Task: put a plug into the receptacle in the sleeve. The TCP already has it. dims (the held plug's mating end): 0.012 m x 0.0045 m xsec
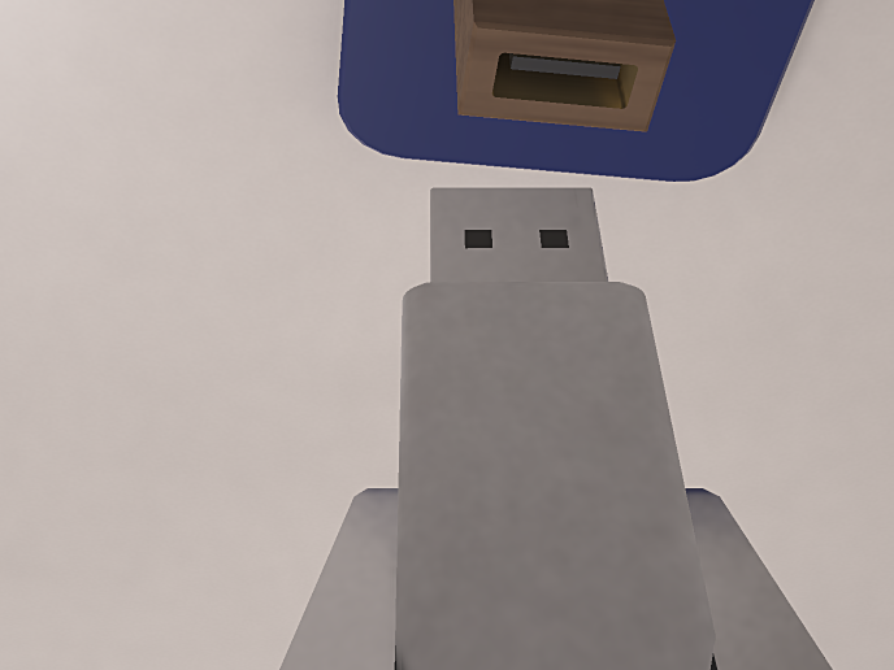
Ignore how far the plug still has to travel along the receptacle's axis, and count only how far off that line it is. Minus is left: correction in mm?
5.6 mm

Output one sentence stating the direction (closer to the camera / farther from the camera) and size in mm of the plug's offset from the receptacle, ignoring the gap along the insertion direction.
The plug is 2.5 mm closer to the camera.

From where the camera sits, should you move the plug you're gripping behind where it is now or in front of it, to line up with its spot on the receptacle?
Behind

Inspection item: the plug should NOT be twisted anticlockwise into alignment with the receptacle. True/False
True
